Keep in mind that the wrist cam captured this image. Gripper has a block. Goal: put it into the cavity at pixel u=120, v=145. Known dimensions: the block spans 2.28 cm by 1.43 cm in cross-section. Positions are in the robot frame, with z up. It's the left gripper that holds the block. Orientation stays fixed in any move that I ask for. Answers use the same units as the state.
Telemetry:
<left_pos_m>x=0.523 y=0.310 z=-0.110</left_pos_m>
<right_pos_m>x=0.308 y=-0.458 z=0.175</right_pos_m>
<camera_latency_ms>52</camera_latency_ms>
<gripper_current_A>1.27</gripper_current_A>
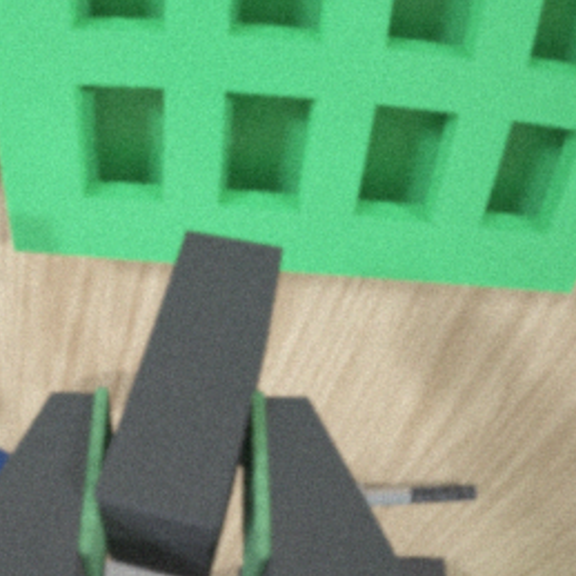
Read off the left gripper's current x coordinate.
0.523 m
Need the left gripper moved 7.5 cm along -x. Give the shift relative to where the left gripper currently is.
x=-0.075 y=0.000 z=0.000
